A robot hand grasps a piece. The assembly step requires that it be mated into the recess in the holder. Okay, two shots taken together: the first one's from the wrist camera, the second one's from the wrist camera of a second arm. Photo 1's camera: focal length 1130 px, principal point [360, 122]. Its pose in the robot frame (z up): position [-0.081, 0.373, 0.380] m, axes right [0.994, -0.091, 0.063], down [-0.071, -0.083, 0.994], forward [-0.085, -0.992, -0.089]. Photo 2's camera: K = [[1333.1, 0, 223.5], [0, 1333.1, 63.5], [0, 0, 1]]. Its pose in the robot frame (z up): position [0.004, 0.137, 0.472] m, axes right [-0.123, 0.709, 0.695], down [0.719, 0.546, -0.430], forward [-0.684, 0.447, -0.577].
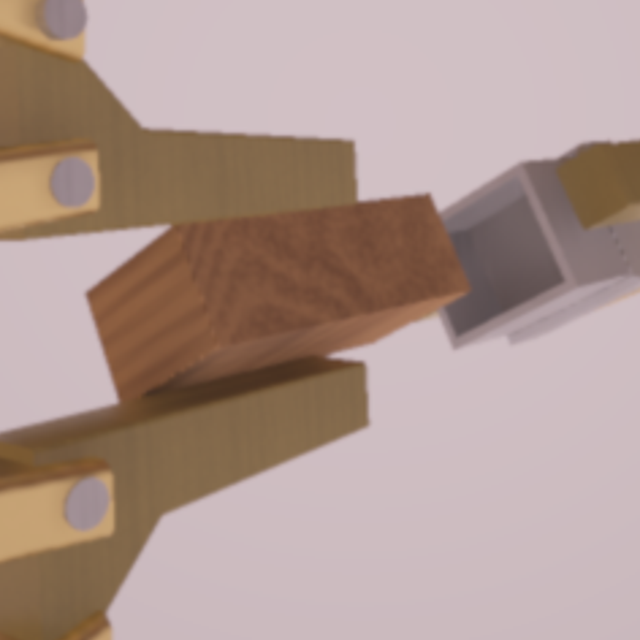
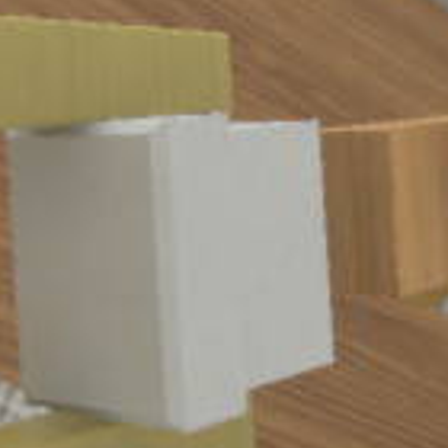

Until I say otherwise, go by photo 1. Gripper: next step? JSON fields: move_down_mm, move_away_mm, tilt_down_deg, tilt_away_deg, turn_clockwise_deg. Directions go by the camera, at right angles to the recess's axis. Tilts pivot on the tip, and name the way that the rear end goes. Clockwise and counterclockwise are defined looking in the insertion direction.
{"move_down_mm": 0.6, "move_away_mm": -1.0, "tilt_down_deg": 0, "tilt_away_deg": 0, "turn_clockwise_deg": 0}
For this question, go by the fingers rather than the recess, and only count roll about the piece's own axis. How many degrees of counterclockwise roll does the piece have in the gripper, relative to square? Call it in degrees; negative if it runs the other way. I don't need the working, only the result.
25
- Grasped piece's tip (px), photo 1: [402, 269]
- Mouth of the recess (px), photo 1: [486, 258]
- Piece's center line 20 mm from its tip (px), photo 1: [291, 290]
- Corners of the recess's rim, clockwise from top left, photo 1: [414, 237], [517, 175], [565, 281], [456, 338]
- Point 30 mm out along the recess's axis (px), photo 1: [339, 287]
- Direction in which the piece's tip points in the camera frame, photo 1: [0.68, -0.03, 0.74]
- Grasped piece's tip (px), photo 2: [345, 212]
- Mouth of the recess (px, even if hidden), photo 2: [254, 238]
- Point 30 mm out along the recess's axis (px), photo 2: [416, 206]
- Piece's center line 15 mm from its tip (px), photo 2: [419, 198]
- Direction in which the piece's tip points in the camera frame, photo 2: [-0.67, 0.03, -0.74]
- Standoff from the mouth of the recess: 0.0170 m
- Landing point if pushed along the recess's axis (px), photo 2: [247, 230]
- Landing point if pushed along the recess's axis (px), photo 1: [479, 255]
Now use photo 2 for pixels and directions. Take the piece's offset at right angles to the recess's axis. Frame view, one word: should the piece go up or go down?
down
